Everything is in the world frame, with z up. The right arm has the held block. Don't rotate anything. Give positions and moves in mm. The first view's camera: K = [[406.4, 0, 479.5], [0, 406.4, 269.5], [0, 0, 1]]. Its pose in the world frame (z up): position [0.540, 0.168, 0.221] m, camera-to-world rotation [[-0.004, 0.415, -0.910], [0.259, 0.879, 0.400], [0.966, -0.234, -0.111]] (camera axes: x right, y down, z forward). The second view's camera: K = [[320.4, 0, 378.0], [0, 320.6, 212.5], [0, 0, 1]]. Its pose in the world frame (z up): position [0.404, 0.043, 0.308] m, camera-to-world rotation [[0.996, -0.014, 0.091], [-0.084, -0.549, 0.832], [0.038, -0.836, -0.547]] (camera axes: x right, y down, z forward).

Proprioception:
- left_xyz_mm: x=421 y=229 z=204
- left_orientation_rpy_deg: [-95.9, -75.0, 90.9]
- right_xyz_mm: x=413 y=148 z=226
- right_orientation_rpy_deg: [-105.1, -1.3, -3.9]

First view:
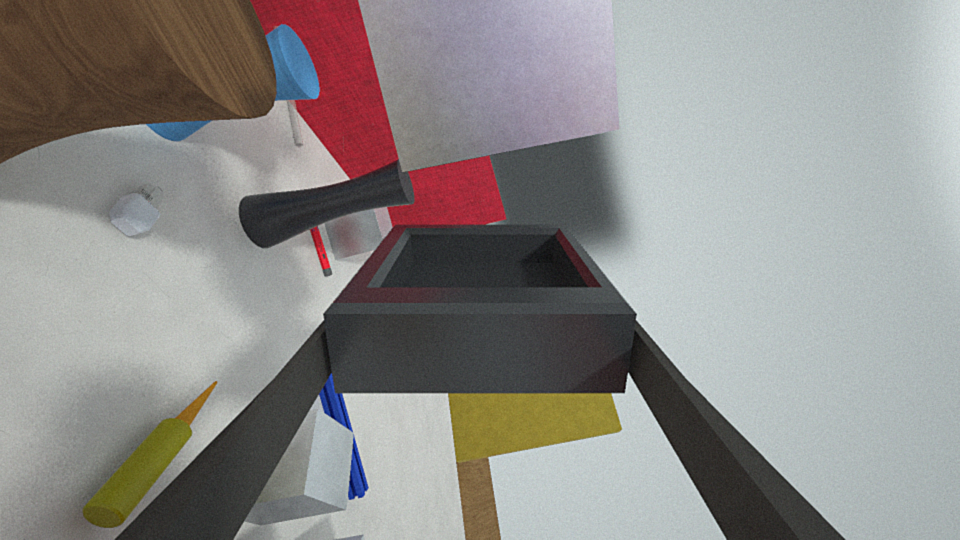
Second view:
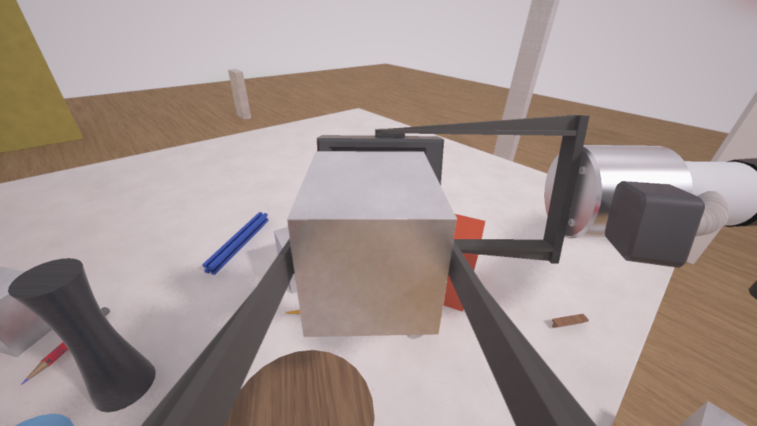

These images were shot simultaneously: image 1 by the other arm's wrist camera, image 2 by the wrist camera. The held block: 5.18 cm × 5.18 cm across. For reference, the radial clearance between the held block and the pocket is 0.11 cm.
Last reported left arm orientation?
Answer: [-95.9, -75.0, 90.9]
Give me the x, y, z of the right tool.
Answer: x=413 y=148 z=226
